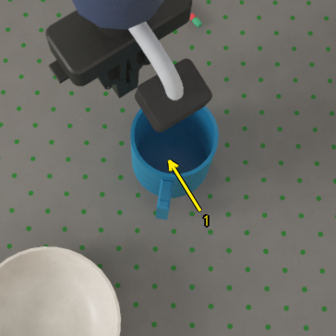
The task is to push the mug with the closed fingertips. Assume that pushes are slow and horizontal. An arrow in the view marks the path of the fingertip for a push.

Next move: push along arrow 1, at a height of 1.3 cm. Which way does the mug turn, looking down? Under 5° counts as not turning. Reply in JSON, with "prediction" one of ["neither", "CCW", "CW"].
{"prediction": "neither"}
